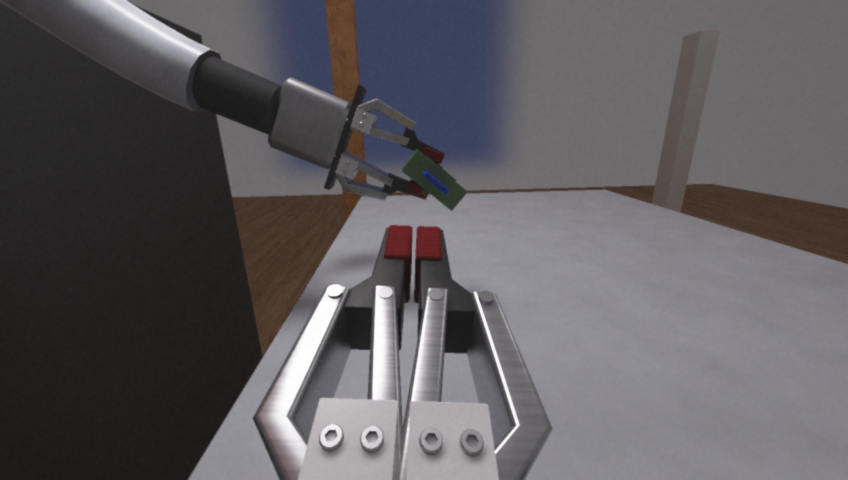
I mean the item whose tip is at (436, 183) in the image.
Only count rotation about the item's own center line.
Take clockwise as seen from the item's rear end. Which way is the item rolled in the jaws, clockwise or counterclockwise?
counterclockwise
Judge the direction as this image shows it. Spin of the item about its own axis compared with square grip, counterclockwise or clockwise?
clockwise
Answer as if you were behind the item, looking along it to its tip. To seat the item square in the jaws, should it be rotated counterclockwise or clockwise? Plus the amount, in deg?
17 degrees clockwise
